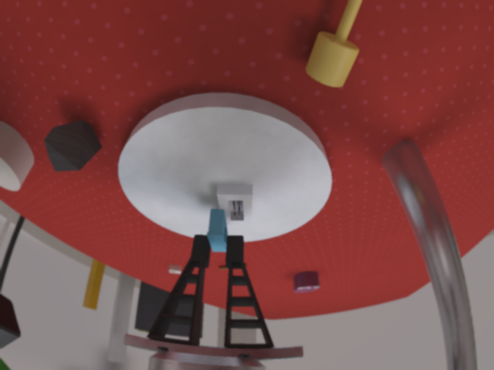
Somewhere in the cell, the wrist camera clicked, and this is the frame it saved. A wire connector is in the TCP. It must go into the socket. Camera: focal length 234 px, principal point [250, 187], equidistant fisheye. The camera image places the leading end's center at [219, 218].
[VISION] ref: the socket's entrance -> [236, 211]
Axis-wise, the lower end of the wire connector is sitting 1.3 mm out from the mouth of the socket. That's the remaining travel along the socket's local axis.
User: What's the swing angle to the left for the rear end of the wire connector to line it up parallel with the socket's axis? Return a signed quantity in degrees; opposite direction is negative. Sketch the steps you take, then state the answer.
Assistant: Leading end at [219, 218]
10 mm back along its center line: [218, 232]
If it were straight, that would be at [218, 232]
The difference has a component of 0.0 px to the right
At about 1.62 px/mm, that's 0.0 / 1.62 = 0.0 mm
Its rear end leans asin(0.0 / 10) = 0° that way
=> 0
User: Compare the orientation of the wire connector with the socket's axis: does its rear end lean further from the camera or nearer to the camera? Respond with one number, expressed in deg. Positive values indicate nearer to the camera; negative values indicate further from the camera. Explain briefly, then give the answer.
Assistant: Leading end at [219, 218]
10 mm back along its center line: [218, 232]
If it were straight, that would be at [218, 232]
The difference has a component of 0.0 px nearer to the camera
At about 0.7 px/mm, that's 0.0 / 0.7 = 0.0 mm
Its rear end leans asin(0.0 / 10) = 0° that way
=> 0
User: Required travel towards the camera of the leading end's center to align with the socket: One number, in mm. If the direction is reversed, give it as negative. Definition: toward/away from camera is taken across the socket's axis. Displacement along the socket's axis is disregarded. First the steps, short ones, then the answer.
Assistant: Leading end at [219, 218], socket at [236, 211]
Gap along the axis ≈ 1.3 mm
Pushed straight in, it lands at [219, 216]
Its miss has a component of 6.6 px further from the camera
Scale that way ≈ 0.8 px/mm
Offset = 6.6 / 0.8 = 8.2 mm
=> 8.2
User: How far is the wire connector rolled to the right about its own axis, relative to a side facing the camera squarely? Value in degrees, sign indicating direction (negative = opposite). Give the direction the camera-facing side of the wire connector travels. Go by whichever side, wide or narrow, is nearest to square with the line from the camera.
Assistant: -8
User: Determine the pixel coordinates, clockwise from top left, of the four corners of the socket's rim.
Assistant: [227, 200], [243, 200], [244, 221], [230, 220]
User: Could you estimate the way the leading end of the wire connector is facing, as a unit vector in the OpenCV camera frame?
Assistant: [0.00, -0.80, 0.60]
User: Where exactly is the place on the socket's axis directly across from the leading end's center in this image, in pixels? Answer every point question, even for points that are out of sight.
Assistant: [236, 213]
